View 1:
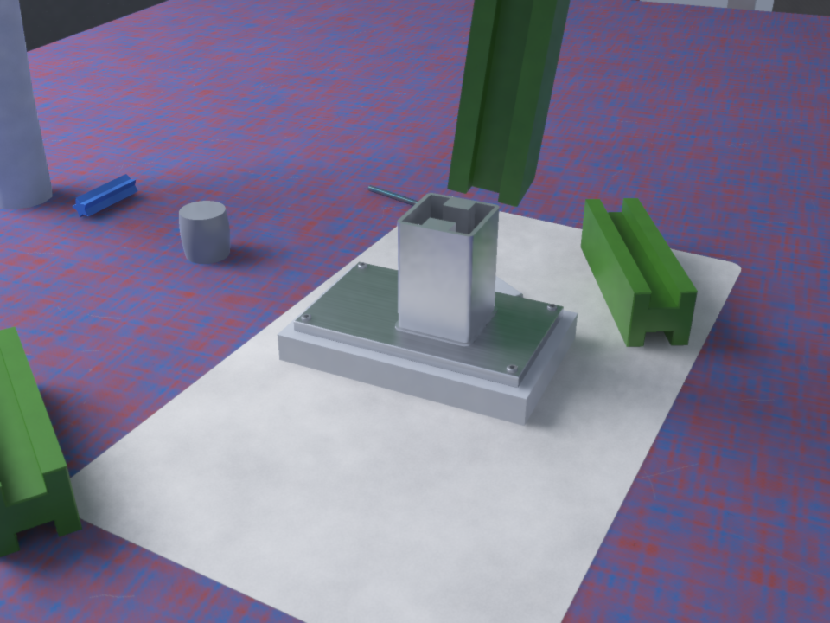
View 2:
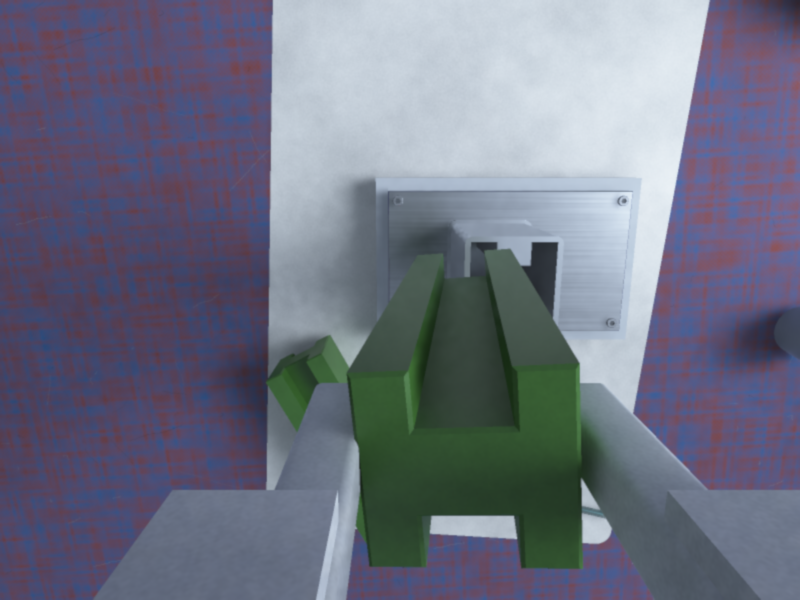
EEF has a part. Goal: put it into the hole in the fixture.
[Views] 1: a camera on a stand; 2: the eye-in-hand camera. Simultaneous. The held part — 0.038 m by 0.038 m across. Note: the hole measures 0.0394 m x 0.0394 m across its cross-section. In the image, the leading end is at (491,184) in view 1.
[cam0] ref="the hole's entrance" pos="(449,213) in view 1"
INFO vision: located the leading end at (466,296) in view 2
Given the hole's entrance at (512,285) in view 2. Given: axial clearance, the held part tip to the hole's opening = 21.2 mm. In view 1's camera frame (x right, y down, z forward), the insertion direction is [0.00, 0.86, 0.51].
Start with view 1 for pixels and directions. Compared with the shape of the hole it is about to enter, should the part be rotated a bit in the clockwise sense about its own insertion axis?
Yes

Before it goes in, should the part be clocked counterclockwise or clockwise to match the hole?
clockwise

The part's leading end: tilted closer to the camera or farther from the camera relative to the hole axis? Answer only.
Farther

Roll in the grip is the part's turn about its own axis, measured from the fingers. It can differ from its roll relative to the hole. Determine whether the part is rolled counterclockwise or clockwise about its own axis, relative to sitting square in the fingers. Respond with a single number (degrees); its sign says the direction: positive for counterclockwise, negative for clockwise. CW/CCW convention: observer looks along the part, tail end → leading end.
+5

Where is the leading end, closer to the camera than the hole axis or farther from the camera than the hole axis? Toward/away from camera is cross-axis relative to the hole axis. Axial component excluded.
Closer

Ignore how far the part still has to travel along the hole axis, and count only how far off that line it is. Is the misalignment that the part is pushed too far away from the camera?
No

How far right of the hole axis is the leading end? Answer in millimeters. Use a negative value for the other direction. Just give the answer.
+22.4

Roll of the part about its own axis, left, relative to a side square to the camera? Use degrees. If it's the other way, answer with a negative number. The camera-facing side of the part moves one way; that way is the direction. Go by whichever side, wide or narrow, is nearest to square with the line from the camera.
+11

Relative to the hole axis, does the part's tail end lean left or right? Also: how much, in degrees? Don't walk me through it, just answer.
Right, 7 degrees
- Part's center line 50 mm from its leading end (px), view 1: (507,94)
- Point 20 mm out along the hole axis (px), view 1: (449,179)
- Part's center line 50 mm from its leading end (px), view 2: (466,330)
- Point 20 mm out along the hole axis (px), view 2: (522,294)
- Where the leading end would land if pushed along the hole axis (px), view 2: (460,286)
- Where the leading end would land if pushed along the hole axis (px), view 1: (489,221)
